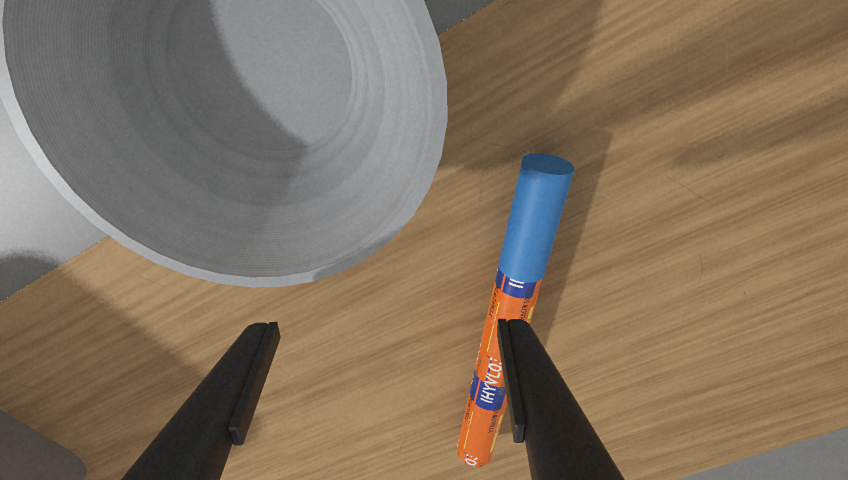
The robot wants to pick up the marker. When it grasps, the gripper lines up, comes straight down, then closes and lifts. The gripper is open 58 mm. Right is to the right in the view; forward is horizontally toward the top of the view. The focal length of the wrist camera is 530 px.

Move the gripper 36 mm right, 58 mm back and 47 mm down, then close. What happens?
It's held firmly, and lifts cleanly.

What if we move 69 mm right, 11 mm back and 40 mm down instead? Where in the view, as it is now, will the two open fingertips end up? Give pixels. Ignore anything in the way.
(513, 274) and (685, 272)

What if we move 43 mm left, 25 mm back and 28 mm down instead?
(183, 328) and (355, 326)

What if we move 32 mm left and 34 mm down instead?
(205, 258) and (384, 255)

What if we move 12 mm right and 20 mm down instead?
(335, 285) and (530, 282)

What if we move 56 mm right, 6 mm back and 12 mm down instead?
(483, 317) and (684, 314)

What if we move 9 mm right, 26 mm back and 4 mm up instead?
(319, 408) and (522, 406)

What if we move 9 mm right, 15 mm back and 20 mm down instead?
(331, 321) and (516, 318)
